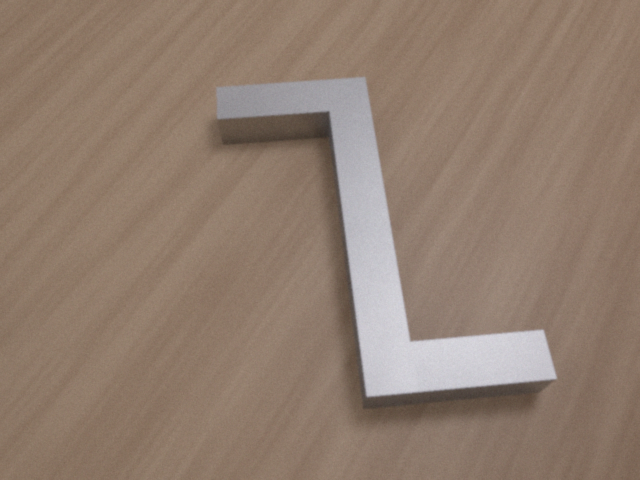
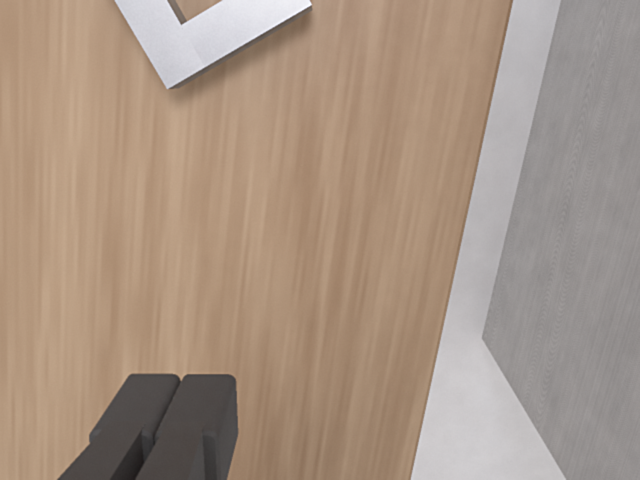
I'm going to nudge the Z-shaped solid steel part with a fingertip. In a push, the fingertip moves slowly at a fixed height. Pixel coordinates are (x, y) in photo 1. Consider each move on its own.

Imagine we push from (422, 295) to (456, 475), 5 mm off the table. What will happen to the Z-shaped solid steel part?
It slides, and turns clockwise by about 10° (seen from above).

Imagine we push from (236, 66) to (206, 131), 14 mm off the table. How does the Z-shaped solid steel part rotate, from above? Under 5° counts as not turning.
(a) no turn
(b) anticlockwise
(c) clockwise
b

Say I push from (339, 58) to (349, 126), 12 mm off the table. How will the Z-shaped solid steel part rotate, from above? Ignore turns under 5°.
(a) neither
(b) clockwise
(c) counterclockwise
a
